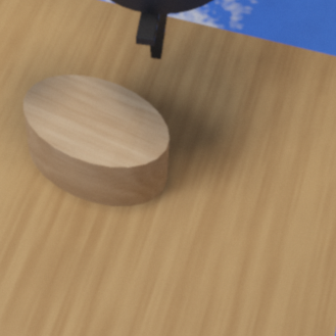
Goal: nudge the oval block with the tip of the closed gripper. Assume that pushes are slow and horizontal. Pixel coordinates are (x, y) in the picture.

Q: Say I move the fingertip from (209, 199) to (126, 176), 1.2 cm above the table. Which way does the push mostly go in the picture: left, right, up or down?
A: left

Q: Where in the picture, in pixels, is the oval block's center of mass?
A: (96, 140)

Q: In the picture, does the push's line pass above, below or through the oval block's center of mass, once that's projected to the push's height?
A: Below it

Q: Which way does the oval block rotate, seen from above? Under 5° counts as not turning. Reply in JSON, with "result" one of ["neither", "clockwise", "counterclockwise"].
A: {"result": "clockwise"}
